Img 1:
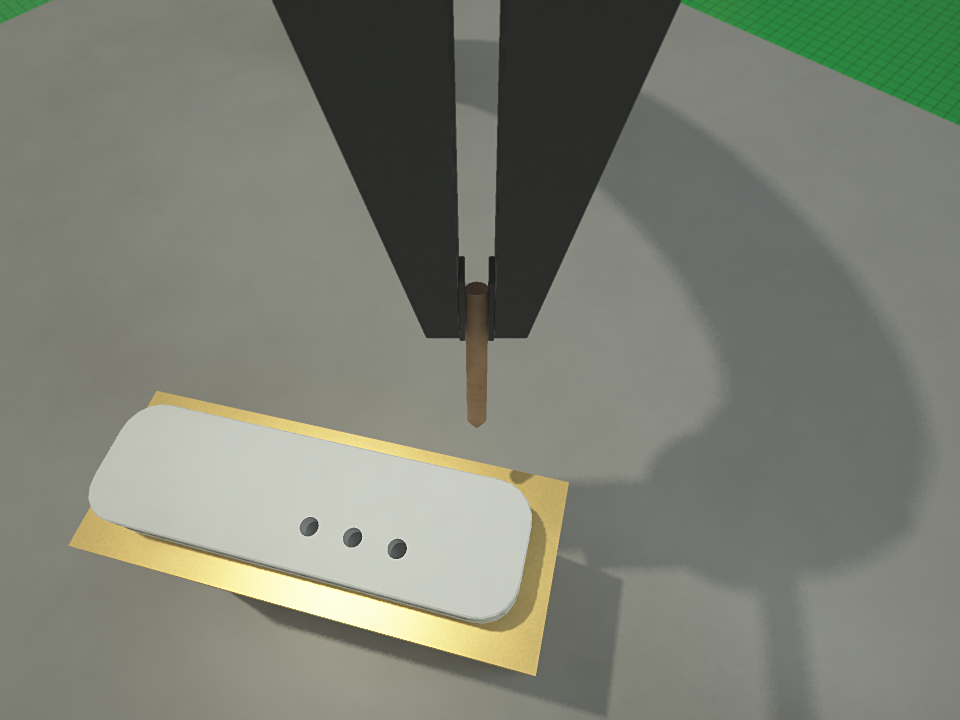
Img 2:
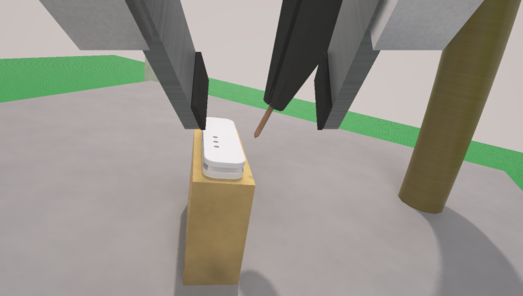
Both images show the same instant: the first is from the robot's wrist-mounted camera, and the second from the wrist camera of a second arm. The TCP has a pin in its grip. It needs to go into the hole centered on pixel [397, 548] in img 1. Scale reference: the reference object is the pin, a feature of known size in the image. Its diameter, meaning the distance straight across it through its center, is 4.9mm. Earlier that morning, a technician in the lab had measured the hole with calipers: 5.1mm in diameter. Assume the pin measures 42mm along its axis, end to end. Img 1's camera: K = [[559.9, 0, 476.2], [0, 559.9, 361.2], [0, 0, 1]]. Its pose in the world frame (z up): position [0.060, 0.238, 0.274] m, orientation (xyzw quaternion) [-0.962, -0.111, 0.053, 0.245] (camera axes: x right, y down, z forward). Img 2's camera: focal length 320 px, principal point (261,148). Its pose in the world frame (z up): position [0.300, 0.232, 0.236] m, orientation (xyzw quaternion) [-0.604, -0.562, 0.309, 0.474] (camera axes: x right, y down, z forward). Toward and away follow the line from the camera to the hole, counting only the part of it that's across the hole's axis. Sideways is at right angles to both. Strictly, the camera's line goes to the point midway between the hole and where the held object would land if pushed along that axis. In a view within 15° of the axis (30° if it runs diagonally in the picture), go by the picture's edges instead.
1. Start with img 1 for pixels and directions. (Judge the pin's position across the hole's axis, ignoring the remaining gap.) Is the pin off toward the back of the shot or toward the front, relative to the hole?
Toward the back

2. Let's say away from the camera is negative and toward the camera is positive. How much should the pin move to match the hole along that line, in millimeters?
+16.4 mm

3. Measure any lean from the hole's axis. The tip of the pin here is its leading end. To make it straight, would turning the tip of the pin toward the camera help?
No

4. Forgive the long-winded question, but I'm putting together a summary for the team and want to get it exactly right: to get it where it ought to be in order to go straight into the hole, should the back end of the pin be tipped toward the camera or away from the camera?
Toward

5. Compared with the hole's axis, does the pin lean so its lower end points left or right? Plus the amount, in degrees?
10° left

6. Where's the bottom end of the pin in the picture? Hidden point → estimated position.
(476,426)

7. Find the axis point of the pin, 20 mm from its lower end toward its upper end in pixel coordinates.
(476,367)

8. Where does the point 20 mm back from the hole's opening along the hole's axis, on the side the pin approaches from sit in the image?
(381,532)

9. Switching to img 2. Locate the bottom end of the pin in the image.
(254,137)

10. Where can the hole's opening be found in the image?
(216,146)

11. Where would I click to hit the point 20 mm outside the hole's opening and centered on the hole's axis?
(218,126)

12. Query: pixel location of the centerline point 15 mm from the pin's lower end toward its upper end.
(262,122)

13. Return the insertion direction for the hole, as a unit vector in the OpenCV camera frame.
[-0.16, 0.92, 0.36]

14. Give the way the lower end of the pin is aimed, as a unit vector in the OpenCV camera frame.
[-0.47, 0.85, 0.23]

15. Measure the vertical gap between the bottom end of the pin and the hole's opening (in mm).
17.3

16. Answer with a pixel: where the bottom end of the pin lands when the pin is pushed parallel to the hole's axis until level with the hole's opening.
(251,155)

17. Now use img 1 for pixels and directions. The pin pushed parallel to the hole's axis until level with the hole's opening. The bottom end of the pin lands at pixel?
(479,449)
